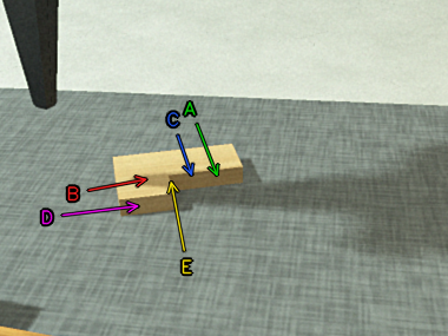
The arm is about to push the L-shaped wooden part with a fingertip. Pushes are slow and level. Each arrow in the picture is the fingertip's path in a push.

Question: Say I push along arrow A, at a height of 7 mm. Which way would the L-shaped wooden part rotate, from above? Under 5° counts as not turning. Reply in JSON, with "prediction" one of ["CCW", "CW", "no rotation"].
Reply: {"prediction": "CW"}
